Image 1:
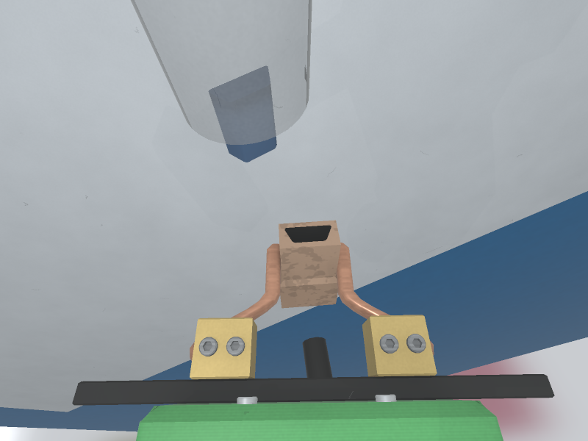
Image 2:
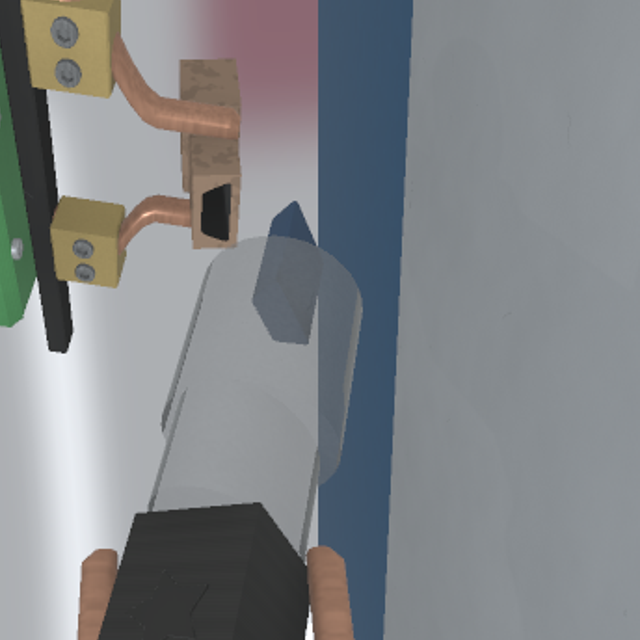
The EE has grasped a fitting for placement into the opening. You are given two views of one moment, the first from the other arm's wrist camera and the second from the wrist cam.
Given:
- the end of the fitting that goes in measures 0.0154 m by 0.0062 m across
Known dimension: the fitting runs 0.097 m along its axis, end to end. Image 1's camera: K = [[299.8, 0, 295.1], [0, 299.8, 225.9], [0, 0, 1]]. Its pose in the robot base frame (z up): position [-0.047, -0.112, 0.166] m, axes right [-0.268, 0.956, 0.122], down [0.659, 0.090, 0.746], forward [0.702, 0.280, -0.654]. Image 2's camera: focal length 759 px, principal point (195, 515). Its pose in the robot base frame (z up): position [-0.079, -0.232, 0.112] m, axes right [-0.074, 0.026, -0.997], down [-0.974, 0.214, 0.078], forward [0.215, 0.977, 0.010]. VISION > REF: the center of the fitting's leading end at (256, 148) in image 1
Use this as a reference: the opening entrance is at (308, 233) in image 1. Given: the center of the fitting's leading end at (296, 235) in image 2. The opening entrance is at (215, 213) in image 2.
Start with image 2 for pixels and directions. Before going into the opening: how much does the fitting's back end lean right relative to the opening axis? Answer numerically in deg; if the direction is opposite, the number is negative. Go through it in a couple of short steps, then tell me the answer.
Tip at (296, 235)
50 mm back along its center line: (249, 443)
If it were straight, that would be at (330, 452)
The difference has a component of 79.1 px left
At about 6.32 px/mm, that's 79.1 / 6.32 = 12.5 mm
Its back end leans asin(12.5 / 50) = 14° that way, so its tip points right
Answer: -14
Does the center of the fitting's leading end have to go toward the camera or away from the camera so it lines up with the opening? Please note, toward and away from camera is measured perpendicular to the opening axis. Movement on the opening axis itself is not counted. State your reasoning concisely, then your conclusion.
Image 2: tip at (296, 235), opening at (215, 213)
Image 1: tip at (256, 148), opening at (308, 233)
Let g be the gap along the axis, d the offset away from image 2's camera, and s the offset to the right in image 2
s ≈ 15.9 mm
In image 2 it looks 5.5 mm out along the axis: 0.63 g + 0.77 d - 0.05 s = 5.5
In image 1 it looks -16.0 mm across the axis (right is positive): 0.96 d - 0.28 s = -16.0
Solving: g = 24.7 mm, d = -12.0 mm
Answer: away
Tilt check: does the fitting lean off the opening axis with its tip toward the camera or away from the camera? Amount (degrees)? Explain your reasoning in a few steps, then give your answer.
If it were straight, the fitting would be seen about 42° from end-on
It's seen about 39° from end-on
Its back end leans 42 - 39 = 3° toward the camera, so its tip points away from the camera
Answer: away, 3°
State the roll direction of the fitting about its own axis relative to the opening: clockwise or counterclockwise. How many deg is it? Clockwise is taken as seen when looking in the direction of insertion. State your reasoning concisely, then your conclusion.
Across its tip, its midline runs from (282, 239) to (310, 231)
Matched to the opening, that would run from (281, 233) to (311, 238)
So it's rolled about 28° counterclockwise
Answer: counterclockwise, 28°
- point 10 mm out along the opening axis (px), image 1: (309, 213)
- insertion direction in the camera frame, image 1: [0.02, 0.64, 0.77]
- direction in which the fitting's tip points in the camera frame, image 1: [0.01, 0.42, 0.91]
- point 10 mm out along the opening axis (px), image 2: (218, 244)
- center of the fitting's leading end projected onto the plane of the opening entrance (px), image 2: (283, 153)
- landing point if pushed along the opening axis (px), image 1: (264, 206)
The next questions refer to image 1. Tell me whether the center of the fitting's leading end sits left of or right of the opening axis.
left
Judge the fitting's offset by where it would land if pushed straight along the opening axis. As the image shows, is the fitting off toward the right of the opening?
No
